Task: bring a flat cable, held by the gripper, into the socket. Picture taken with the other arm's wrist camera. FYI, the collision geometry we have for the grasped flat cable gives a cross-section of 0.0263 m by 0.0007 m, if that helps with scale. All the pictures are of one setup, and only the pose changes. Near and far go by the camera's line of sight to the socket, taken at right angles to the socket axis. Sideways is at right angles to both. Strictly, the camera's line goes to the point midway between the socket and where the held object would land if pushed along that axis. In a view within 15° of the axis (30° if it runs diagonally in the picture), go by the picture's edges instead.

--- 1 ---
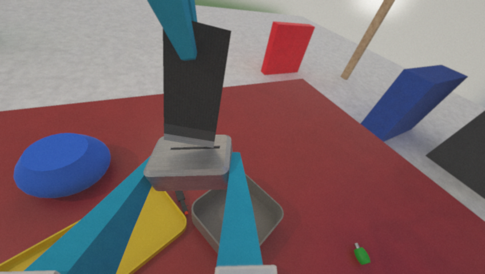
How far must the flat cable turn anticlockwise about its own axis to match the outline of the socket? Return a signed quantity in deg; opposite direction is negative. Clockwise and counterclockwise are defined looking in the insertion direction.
0

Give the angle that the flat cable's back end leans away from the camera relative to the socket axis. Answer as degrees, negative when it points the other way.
6
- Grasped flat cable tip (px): (189,143)
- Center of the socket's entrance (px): (195,147)

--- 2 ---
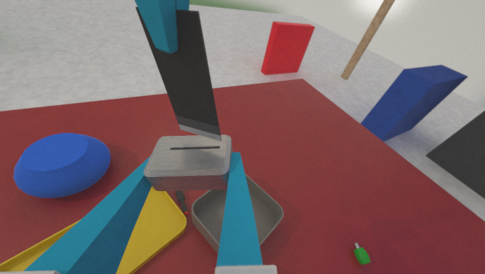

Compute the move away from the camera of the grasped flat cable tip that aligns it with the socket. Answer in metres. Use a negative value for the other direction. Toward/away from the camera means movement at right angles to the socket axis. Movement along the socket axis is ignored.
-0.002

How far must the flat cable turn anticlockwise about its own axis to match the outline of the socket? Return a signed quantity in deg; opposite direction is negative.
24

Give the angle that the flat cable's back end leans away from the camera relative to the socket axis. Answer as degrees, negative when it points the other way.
0
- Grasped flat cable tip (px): (200,134)
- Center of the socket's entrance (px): (195,147)

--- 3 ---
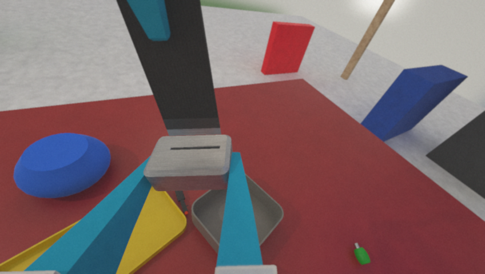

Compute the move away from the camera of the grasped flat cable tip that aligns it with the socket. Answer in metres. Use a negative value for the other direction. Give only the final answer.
0.003

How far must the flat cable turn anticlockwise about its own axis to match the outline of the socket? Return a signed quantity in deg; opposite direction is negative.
0

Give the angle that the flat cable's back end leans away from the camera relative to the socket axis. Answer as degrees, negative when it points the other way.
4
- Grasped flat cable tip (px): (195,134)
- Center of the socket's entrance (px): (195,147)

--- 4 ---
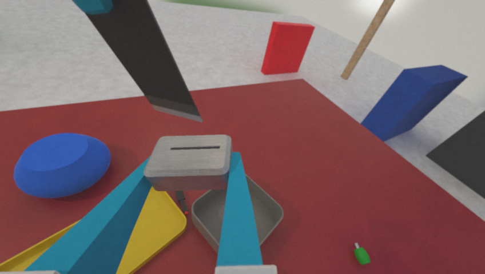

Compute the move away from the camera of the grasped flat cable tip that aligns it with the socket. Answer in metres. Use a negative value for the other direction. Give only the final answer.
0.000

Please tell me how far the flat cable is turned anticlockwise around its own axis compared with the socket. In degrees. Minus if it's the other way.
-22

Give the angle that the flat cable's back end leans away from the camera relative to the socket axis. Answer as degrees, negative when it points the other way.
-9
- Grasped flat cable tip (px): (178,115)
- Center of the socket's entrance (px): (195,147)

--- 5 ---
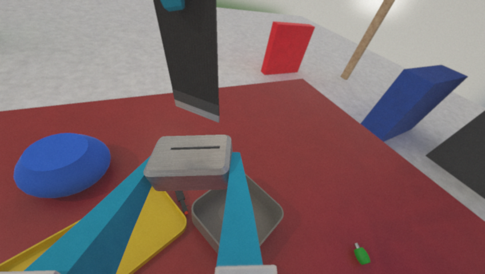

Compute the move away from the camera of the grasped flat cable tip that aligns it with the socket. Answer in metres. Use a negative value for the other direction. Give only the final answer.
-0.004

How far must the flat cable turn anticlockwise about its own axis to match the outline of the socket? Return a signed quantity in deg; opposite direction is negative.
26

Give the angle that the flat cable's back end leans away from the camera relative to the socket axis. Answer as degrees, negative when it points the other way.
-2
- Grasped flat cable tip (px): (197,113)
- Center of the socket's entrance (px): (195,147)

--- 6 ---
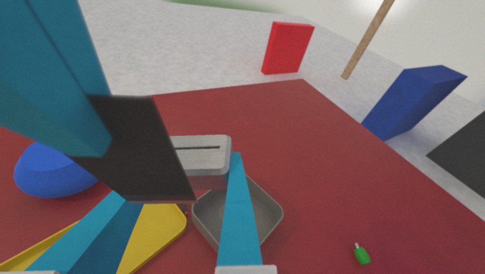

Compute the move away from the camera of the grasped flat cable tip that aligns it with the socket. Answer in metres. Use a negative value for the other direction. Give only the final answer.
0.027

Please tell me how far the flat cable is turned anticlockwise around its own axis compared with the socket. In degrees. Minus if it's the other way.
1

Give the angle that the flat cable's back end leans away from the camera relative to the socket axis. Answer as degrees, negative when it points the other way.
-11
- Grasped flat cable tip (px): (165,202)
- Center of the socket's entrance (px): (195,147)

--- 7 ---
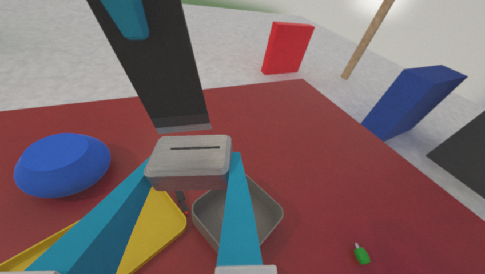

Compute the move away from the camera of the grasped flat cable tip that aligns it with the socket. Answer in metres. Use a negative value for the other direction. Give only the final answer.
0.000

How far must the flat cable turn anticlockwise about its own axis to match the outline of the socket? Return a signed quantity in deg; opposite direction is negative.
-5

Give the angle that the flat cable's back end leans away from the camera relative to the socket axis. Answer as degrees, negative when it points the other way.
-3
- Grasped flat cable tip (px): (185,131)
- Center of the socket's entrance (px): (195,147)

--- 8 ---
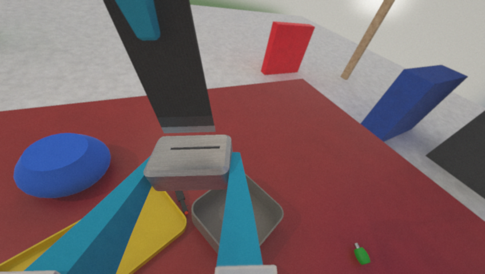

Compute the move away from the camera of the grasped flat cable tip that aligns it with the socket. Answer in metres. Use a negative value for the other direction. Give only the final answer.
0.000

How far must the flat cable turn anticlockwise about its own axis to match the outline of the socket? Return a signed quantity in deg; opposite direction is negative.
0

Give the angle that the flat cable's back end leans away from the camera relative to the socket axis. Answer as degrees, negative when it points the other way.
0
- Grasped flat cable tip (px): (189,132)
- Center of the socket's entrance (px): (195,147)
